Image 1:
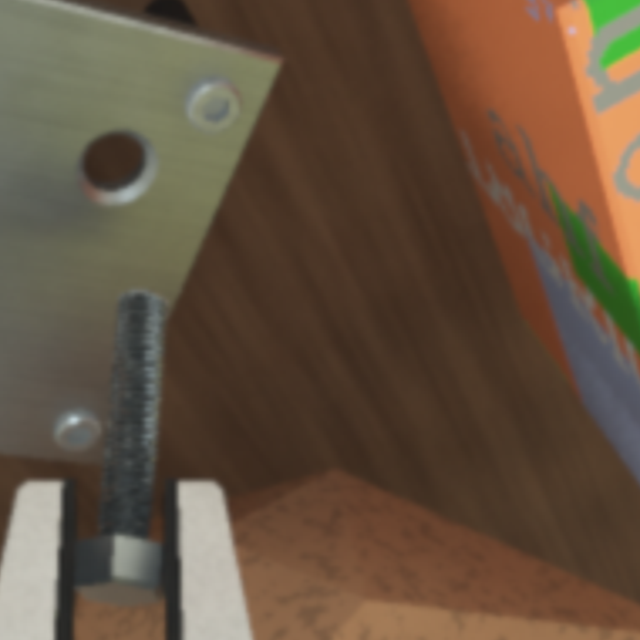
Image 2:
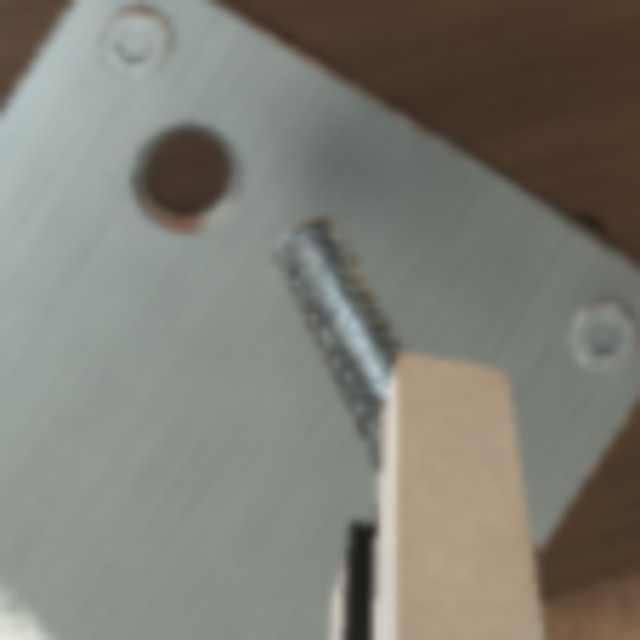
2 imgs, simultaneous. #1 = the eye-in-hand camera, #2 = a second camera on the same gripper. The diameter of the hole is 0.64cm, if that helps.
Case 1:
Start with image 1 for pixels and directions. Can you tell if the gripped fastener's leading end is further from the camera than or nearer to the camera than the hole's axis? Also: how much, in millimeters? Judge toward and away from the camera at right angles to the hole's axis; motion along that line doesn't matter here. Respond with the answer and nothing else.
Further, 8.7 mm
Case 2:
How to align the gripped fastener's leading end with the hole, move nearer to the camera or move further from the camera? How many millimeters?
Nearer, 8.7 mm
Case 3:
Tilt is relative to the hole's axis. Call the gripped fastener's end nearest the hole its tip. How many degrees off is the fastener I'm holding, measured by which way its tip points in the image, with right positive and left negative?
24°
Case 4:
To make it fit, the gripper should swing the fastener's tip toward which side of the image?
Left
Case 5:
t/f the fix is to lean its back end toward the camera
true
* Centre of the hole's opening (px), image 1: (116, 167)
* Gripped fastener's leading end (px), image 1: (143, 301)
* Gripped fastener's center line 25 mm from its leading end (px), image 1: (122, 547)
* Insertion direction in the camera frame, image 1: [-0.23, -0.69, 0.68]
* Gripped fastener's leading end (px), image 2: (307, 244)
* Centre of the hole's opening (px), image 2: (187, 178)
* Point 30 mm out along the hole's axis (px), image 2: (152, 345)
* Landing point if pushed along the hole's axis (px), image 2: (310, 198)
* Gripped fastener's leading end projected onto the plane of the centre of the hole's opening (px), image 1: (121, 246)
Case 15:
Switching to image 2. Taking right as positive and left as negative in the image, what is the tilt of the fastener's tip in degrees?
-23°
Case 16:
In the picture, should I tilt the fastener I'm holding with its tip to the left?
No
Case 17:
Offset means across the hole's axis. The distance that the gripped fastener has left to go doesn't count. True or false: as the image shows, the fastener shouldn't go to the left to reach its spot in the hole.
False
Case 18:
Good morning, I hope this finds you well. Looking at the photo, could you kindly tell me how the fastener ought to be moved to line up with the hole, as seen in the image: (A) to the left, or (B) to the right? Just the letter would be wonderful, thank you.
A
